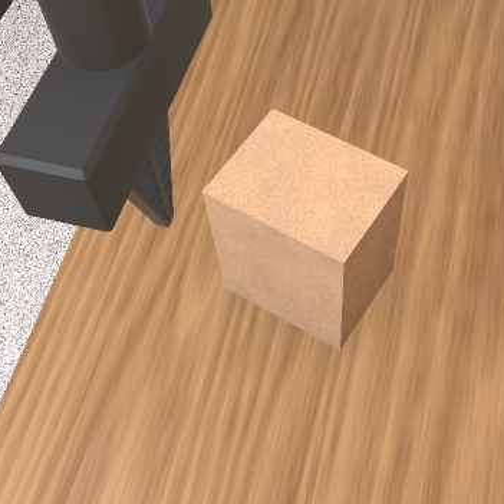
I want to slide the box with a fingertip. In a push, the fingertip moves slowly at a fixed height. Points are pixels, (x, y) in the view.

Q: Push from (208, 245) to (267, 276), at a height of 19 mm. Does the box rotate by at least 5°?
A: Yes

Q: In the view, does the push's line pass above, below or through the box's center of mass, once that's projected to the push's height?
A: Below it

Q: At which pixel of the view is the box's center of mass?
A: (307, 235)
